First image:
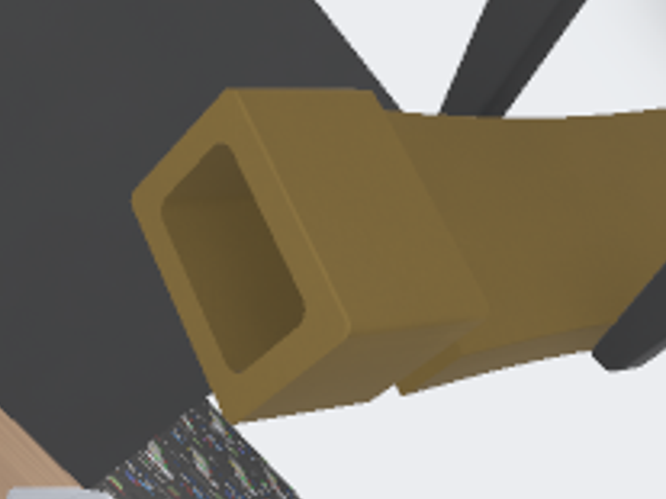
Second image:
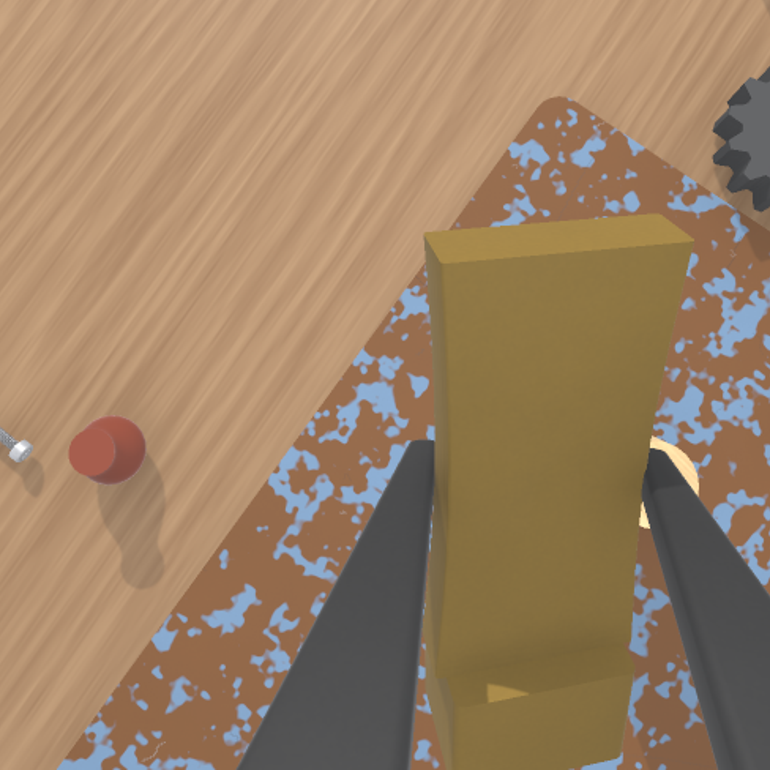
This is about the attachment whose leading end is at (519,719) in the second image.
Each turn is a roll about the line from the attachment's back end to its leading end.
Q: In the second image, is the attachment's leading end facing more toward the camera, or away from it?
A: Away
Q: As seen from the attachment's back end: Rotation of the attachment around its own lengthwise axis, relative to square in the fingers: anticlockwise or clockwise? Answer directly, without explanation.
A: Anticlockwise
